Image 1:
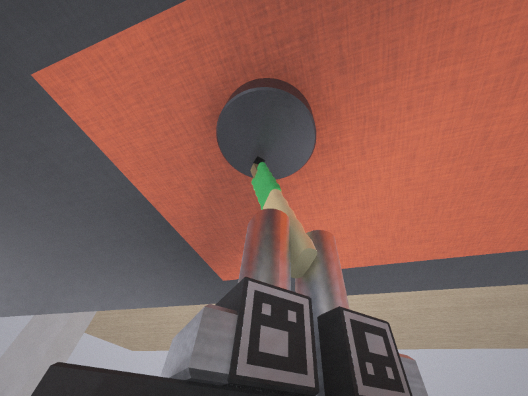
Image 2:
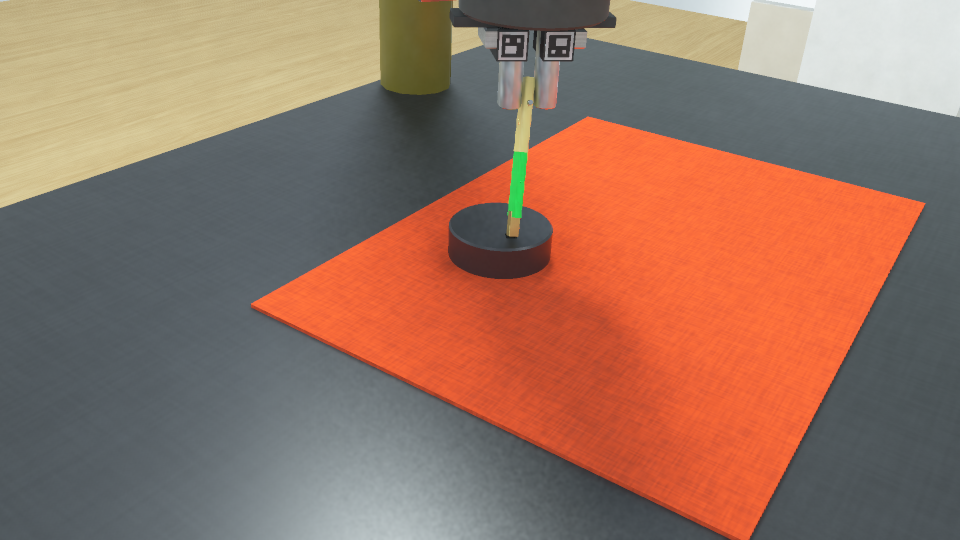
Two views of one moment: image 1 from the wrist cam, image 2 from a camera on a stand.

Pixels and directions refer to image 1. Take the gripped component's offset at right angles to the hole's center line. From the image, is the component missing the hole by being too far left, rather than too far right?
Yes
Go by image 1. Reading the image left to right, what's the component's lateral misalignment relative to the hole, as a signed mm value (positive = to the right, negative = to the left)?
-2 mm
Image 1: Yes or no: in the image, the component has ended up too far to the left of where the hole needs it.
Yes
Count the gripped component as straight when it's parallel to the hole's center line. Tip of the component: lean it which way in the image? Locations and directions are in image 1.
Right
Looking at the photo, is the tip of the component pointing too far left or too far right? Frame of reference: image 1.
It's pointing too far left.
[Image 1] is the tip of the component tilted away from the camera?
yes
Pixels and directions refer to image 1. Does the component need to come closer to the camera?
Yes.
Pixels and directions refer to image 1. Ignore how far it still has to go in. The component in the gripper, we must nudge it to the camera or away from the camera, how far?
To the camera, 4 mm.
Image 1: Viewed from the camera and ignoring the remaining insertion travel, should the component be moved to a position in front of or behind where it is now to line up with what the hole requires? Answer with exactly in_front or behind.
in_front
